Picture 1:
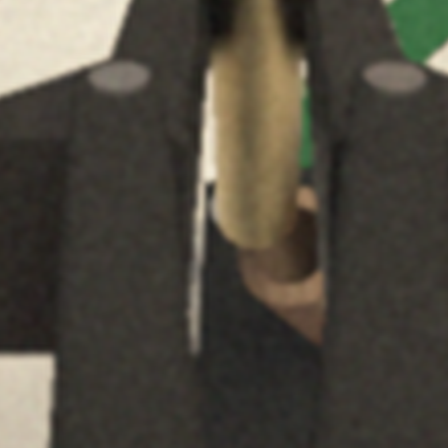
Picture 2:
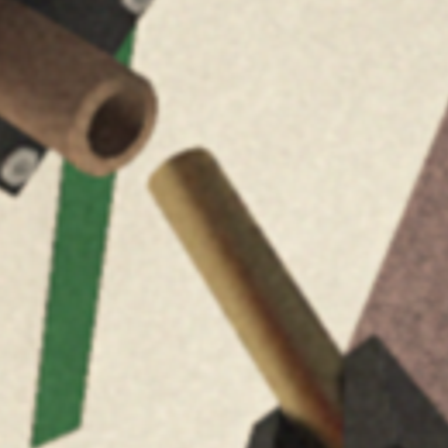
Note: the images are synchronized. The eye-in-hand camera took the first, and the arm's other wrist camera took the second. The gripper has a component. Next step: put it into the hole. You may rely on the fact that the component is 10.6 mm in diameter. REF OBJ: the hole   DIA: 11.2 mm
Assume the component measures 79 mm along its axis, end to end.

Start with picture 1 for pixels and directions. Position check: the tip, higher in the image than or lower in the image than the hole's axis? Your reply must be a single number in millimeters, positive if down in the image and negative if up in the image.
0

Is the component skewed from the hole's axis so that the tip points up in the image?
no

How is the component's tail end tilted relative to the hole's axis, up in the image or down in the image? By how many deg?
up, 6°

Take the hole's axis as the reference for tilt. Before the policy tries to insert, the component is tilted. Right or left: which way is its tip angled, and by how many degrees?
Left, 22 degrees

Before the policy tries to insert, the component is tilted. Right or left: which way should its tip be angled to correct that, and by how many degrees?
Right, 22 degrees
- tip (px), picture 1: [257, 210]
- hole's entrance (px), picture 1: [291, 245]
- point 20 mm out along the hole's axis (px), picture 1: [236, 194]
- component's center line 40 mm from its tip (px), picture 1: [257, 38]
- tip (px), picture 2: [180, 172]
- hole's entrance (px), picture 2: [117, 125]
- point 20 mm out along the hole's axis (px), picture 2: [209, 183]
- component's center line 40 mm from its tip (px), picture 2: [326, 402]
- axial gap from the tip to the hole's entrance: 15 mm
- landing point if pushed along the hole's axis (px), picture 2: [112, 129]
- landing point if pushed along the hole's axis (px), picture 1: [297, 247]

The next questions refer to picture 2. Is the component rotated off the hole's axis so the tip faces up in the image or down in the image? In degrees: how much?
up, 22°
